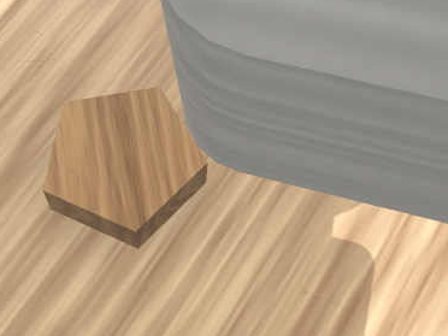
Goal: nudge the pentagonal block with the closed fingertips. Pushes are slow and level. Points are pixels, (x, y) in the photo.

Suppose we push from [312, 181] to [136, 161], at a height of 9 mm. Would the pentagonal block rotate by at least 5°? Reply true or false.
false
